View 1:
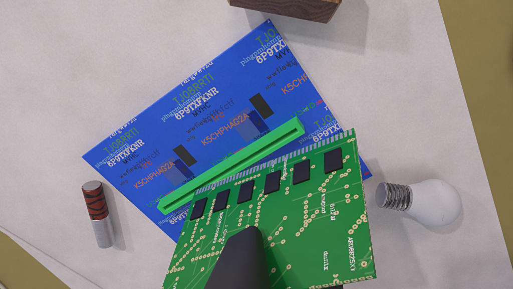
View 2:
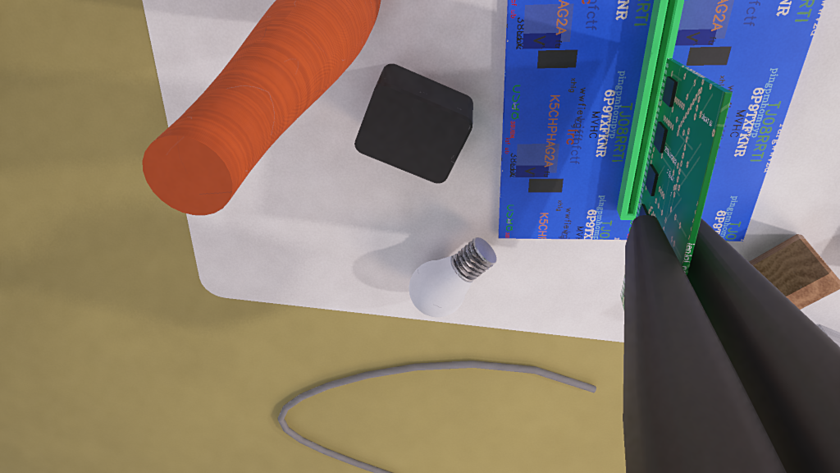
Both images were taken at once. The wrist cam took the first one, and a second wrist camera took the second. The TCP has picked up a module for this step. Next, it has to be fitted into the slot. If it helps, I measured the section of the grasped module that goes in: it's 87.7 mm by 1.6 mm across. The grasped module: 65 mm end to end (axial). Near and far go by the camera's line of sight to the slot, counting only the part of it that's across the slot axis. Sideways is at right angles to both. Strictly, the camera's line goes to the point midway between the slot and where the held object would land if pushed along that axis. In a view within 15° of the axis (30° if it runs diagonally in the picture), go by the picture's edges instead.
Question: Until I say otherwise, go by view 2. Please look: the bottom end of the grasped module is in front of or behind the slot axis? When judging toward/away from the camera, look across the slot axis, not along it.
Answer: Behind
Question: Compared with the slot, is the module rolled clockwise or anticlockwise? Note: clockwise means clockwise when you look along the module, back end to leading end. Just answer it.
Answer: Clockwise
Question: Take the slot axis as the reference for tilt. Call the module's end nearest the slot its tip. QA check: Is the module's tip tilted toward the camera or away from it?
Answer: The tip is tilted 12.6° away from the camera.
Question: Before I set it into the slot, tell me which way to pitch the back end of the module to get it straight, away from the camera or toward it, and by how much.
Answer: Away from the camera by 12.6°
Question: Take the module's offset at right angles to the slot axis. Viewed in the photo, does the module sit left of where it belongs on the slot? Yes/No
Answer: Yes
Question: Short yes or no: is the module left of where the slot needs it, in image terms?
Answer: Yes
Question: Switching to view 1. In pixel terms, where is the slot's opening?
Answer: [225, 172]
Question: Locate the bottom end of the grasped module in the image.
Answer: [265, 163]
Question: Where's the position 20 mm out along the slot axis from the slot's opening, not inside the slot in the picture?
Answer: [220, 196]
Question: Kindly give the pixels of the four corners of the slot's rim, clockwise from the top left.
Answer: [164, 207], [293, 130], [295, 133], [167, 209]
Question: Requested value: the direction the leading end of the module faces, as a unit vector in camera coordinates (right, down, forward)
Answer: [0.13, -0.65, 0.75]
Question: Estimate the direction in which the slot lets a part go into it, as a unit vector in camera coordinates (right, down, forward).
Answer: [0.03, -0.49, 0.87]
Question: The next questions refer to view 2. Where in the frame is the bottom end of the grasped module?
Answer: [643, 187]
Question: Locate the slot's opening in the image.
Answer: [651, 106]
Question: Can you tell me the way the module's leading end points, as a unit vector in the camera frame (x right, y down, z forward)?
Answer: [0.20, -0.40, 0.90]
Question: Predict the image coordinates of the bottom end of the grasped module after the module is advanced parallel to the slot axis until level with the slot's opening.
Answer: [636, 171]
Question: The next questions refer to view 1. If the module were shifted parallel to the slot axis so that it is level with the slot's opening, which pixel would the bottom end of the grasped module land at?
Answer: [266, 150]
